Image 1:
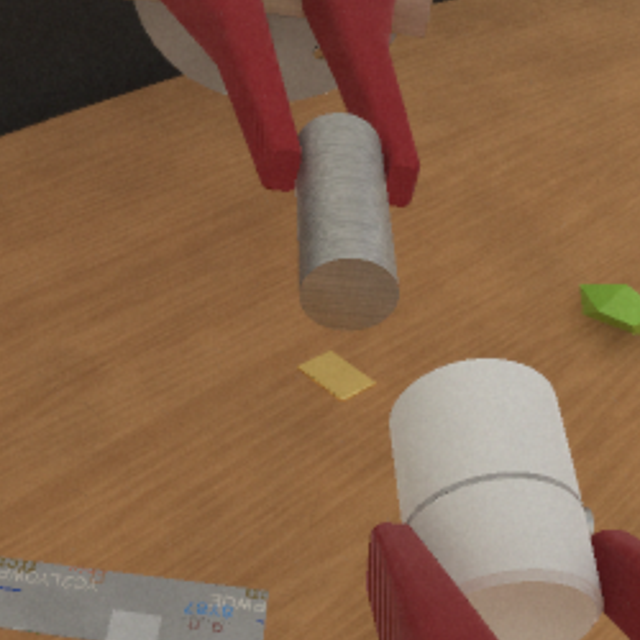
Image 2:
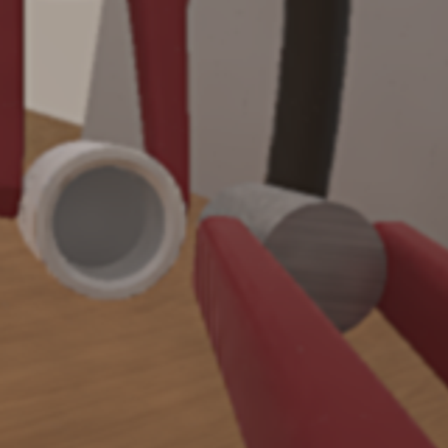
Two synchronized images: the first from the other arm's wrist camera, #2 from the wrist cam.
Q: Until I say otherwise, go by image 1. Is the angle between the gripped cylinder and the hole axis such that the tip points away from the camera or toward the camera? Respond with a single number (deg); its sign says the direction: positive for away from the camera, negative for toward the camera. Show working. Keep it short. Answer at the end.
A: Tip at (349, 295)
30 mm back along its center line: (340, 177)
If it were straight, that would be at (332, 176)
The difference has a component of 2.9 px away from the camera
At about 4.53 px/mm, that's 2.9 / 4.53 = 0.6 mm
Its rear end leans asin(0.6 / 30) = 1° that way, so its tip points toward the camera
So: -1
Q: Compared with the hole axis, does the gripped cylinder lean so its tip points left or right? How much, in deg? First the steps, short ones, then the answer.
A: Tip at (349, 295)
30 mm back along its center line: (340, 177)
If it were straight, that would be at (332, 176)
The difference has a component of 7.7 px right
At about 5.76 px/mm, that's 7.7 / 5.76 = 1.3 mm
Its rear end leans asin(1.3 / 30) = 2° that way, so its tip points left
So: Left, 2 degrees
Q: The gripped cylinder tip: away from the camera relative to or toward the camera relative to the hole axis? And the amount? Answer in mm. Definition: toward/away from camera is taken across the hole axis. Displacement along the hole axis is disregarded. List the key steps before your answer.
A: Tip at (349, 295), hole at (473, 414)
Gap along the axis ≈ 21.1 mm
Pushed straight in, it lands at (362, 400)
Its miss has a component of 31.6 px toward the camera
Scale that way ≈ 4.47 px/mm
Offset = 31.6 / 4.47 = 7.1 mm
So: Toward, 7.1 mm
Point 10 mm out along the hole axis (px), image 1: (462, 363)
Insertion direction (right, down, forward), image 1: [-0.04, 0.82, -0.58]
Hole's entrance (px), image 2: (110, 223)
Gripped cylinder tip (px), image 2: (248, 236)
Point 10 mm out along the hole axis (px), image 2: (120, 229)
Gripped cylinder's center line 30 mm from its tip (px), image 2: (302, 261)
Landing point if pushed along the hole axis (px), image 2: (213, 223)
